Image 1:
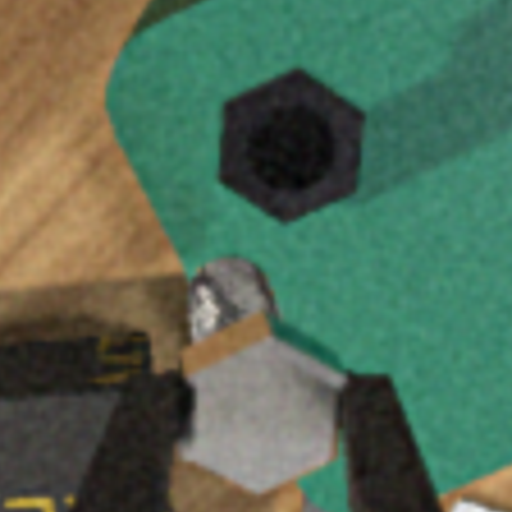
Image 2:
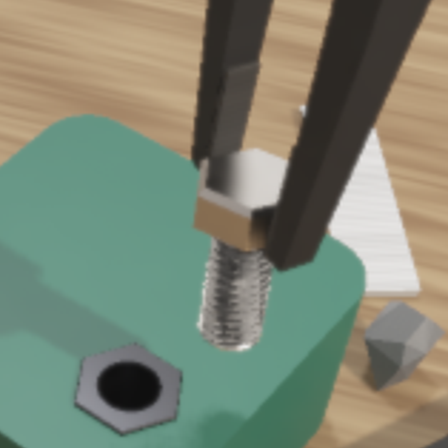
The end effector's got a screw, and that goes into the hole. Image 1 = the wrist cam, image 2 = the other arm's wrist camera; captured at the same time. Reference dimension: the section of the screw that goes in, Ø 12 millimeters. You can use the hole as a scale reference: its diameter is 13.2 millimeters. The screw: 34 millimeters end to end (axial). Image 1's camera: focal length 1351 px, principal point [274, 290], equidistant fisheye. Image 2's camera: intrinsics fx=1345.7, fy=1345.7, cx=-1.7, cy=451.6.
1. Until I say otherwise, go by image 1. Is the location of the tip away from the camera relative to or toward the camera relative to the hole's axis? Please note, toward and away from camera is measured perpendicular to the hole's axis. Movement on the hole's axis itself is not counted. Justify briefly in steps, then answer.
Image 1: tip at [228, 293], hole at [290, 148]
Image 2: tip at [229, 332], hole at [129, 386]
Let g be the gap along the axis, d the offset away from image 1's camera, and s the offset to the right in image 1
s ≈ -8.2 mm
In image 1 it looks 19.2 mm out along the axis: 0.27 g + 0.96 d + 0.08 s = 19.2
In image 2 it looks 12.3 mm out along the axis: 0.63 g + 0.4 d + 0.67 s = 12.3
Solving: g = 18.4 mm, d = 15.5 mm
=> Away
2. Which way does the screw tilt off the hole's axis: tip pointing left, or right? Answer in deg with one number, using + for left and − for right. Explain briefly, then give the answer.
Tip at [228, 293]
30 mm back along its center line: [259, 406]
If it were straight, that would be at [220, 389]
The difference has a component of 39.5 px right
At about 8.55 px/mm, that's 39.5 / 8.55 = 4.6 mm
Its tail end leans asin(4.6 / 30) = 9° that way, so its tip points left
=> 9
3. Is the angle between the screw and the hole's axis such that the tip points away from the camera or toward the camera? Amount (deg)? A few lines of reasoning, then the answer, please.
Tip at [228, 293]
30 mm back along its center line: [259, 406]
If it were straight, that would be at [220, 389]
The difference has a component of 17.2 px away from the camera
At about 7.75 px/mm, that's 17.2 / 7.75 = 2.2 mm
Its tail end leans asin(2.2 / 30) = 4° that way, so its tip points toward the camera
=> 4° toward
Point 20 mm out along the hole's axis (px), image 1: [292, 189]
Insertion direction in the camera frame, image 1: [0.00, -0.37, 0.93]
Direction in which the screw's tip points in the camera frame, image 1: [-0.15, -0.43, 0.89]
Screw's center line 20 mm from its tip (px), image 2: [243, 245]
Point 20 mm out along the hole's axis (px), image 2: [137, 320]
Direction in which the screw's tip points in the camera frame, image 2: [-0.01, 0.71, 0.70]
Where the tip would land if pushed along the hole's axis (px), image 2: [217, 391]
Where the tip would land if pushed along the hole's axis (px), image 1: [232, 248]
